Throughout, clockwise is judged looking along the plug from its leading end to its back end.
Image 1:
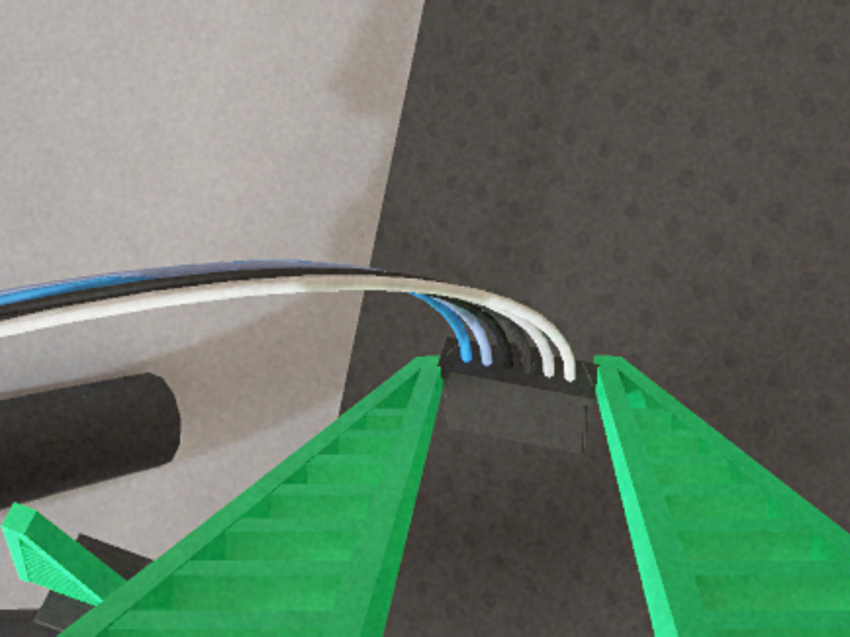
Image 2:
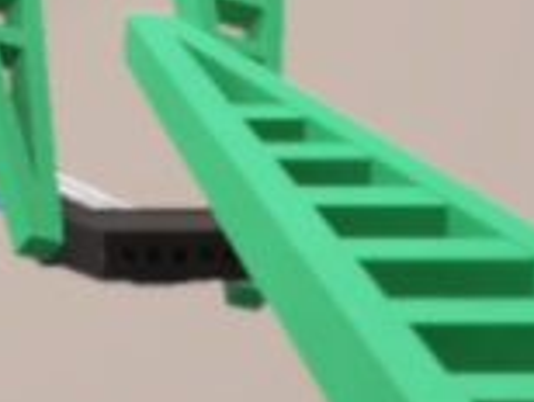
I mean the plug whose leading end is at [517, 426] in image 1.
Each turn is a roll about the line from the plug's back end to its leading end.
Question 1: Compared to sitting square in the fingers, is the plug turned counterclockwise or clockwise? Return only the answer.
Counterclockwise
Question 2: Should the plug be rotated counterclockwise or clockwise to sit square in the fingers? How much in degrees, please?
13 deg clockwise
